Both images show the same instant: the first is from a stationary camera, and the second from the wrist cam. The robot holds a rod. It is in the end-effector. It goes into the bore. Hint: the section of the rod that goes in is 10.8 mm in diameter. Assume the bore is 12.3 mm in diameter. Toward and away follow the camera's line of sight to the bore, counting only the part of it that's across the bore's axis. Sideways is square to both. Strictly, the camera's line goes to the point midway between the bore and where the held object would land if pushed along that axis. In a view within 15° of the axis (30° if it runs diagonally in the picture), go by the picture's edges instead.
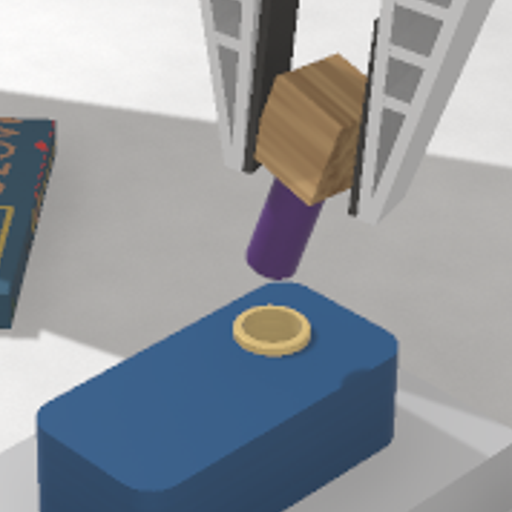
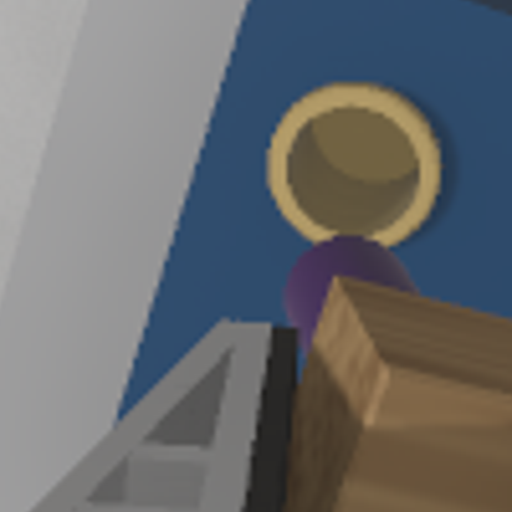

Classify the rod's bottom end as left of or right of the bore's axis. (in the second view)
Right
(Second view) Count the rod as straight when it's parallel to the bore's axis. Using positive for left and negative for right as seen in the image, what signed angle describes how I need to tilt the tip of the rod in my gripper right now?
-16°
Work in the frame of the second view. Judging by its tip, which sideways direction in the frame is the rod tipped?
Left
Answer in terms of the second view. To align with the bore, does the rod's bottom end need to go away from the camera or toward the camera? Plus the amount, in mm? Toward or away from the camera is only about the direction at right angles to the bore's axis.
Toward, 4.3 mm
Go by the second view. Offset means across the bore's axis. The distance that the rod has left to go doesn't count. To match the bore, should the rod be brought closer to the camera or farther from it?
Closer
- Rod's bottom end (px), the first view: (269, 265)
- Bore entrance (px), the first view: (272, 325)
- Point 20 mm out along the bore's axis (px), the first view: (274, 243)
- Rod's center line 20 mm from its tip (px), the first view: (298, 191)
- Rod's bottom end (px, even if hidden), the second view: (344, 290)
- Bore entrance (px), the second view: (352, 171)
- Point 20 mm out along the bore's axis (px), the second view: (324, 238)
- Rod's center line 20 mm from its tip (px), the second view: (389, 373)
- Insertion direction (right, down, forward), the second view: [0.09, -0.38, 0.92]
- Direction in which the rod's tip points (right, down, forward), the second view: [-0.21, -0.38, 0.90]
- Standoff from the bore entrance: 18.2 mm
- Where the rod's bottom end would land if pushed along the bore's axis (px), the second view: (368, 226)
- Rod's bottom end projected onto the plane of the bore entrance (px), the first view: (267, 340)
